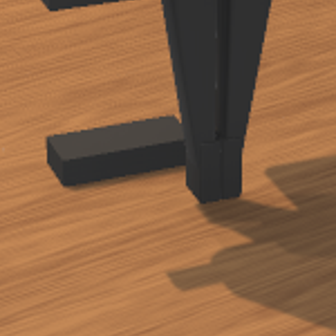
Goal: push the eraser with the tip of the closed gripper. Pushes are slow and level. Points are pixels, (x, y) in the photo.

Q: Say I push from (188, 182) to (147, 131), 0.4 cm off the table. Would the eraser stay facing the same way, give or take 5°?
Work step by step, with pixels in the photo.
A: In the photo, it goes mostly up.
The center of mass is at (119, 150).
The push's line passes right of the center of mass.
Pushing up, right of the center of mass, turns it counterclockwise.
Answer: No
